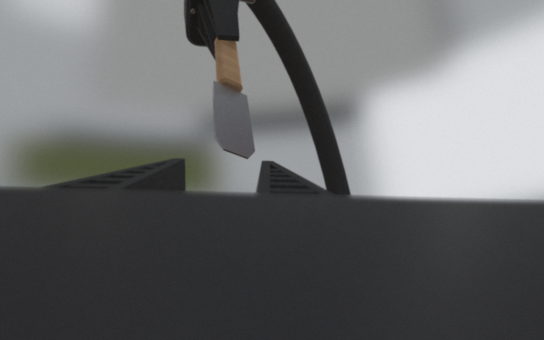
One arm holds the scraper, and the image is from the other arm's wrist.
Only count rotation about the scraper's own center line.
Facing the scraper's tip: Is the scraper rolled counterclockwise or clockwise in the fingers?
clockwise

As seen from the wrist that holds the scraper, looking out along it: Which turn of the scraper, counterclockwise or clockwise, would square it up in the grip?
clockwise
